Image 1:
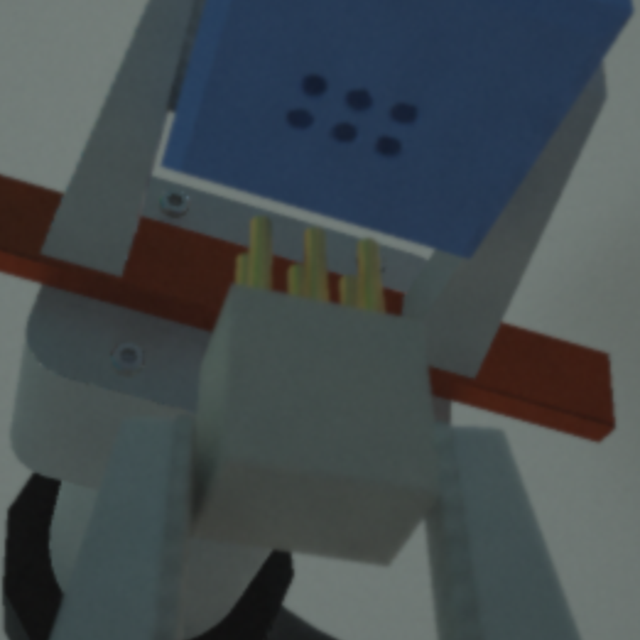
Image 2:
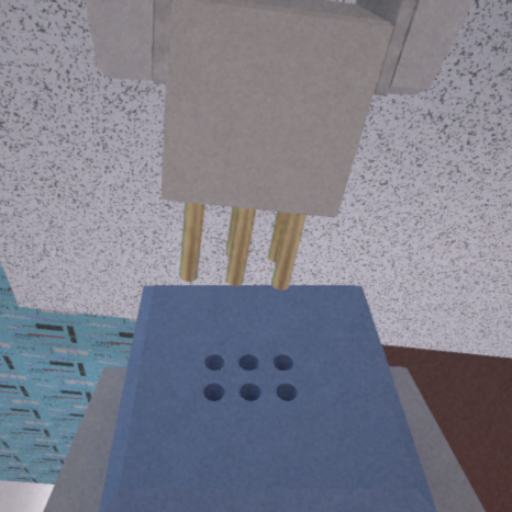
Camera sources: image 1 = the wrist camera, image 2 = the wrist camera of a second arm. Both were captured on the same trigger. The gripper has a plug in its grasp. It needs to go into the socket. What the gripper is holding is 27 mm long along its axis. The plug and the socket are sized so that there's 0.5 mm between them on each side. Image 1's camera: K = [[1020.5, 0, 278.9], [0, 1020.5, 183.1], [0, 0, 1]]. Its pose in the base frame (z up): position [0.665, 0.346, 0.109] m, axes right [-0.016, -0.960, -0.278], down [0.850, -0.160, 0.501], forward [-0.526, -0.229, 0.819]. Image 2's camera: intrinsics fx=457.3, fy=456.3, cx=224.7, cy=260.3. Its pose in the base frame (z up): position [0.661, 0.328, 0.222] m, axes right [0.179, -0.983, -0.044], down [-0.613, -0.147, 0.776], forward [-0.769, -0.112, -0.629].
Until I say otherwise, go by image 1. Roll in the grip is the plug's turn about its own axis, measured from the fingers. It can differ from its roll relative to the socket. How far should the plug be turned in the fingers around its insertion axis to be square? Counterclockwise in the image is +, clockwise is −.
14°
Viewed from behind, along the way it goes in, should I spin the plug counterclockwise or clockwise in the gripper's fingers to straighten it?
counterclockwise
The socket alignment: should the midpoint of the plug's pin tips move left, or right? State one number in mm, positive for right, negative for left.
2.4
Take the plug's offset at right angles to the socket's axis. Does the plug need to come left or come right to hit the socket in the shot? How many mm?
Right, 2.4 mm
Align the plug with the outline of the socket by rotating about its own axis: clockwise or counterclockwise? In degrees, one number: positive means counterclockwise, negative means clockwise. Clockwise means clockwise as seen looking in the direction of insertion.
0
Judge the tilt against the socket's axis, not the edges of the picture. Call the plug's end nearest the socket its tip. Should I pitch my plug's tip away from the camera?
No.
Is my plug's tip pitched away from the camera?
Yes.
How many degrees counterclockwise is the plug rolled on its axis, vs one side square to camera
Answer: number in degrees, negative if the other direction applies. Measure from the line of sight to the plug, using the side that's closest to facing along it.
-18
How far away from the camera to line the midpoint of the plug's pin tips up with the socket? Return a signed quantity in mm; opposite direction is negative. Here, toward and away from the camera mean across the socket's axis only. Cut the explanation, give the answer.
0.7
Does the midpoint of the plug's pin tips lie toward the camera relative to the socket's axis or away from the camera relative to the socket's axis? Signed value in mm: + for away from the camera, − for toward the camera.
-0.7
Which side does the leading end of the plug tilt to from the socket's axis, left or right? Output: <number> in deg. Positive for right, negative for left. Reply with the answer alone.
-8
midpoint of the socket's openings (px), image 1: (351, 118)
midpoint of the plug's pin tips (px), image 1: (306, 253)
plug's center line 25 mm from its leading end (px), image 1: (311, 493)
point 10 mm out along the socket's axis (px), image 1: (342, 183)
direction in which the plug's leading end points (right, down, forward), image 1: [0.01, -0.67, 0.74]
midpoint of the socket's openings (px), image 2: (249, 375)
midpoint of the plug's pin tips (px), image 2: (234, 266)
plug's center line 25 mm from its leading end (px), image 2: (272, 26)
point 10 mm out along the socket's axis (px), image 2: (252, 329)
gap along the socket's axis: 20.5 mm
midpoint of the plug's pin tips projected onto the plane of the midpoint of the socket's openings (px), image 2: (232, 374)
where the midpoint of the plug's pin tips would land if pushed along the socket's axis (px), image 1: (330, 110)
